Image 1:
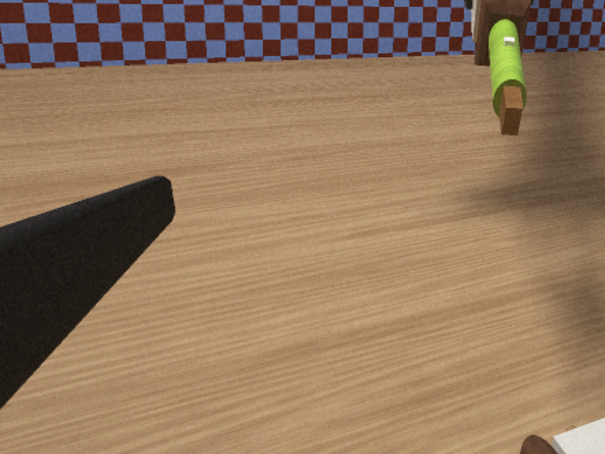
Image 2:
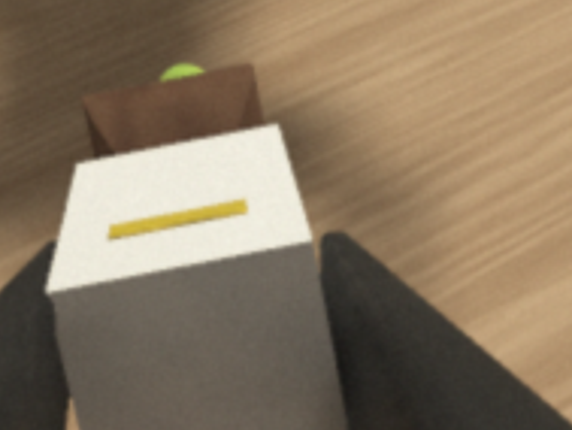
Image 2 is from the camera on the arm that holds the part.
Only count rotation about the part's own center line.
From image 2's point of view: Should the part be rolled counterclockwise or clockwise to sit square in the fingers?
clockwise

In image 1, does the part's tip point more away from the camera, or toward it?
toward
